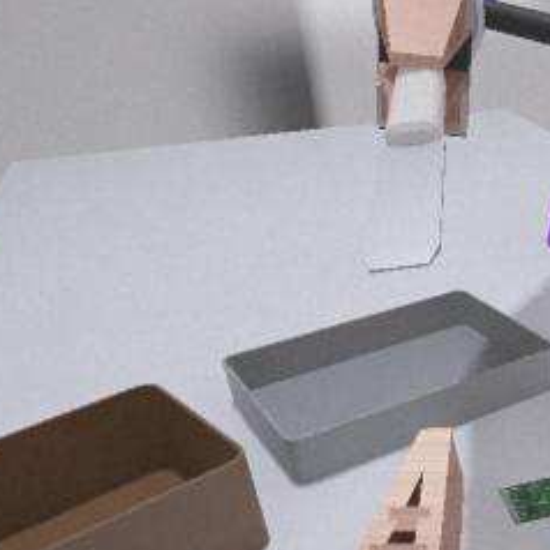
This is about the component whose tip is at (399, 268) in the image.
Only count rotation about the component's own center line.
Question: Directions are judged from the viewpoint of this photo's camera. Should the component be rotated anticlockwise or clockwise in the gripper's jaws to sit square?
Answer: Clockwise
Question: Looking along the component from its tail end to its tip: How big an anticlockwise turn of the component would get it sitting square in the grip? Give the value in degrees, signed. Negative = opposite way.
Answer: 12
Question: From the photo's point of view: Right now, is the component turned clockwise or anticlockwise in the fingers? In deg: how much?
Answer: Anticlockwise, 12 degrees
